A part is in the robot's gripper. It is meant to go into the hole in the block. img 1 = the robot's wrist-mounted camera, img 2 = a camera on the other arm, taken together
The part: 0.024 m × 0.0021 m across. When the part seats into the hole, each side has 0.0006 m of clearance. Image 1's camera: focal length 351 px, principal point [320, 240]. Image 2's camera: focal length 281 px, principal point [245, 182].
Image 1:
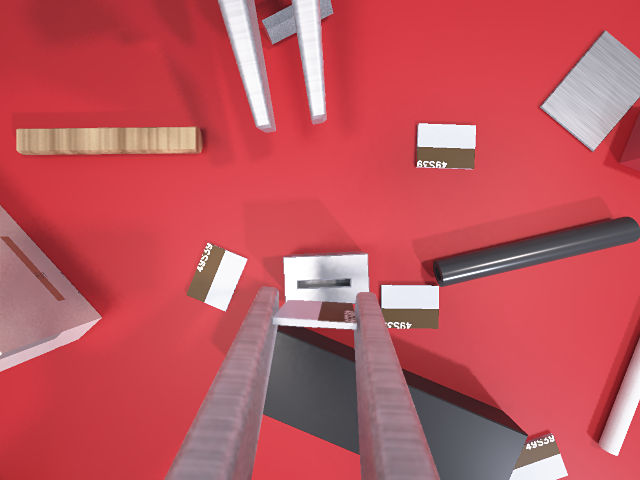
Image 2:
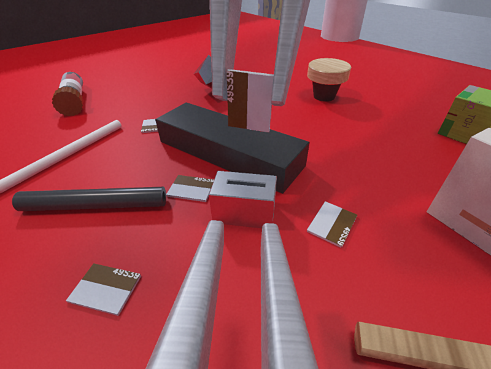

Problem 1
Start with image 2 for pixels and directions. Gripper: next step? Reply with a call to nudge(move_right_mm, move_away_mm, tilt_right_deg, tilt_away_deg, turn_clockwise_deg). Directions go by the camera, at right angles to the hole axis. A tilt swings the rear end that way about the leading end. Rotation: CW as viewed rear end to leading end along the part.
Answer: nudge(-2.0, -1.9, -2, 1, -5)
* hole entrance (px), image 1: [324, 283]
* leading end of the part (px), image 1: [319, 303]
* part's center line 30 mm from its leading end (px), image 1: [314, 322]
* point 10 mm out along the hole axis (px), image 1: [324, 286]
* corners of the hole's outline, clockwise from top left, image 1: [298, 281], [350, 279], [350, 286], [298, 288]
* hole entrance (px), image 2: [246, 183]
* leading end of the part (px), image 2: [248, 128]
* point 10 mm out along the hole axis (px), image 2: [245, 171]
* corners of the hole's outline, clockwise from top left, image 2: [227, 179], [265, 183], [265, 186], [226, 183]
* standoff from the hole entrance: 39.9 mm
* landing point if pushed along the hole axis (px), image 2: [249, 181]
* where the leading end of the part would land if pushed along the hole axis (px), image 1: [320, 288]
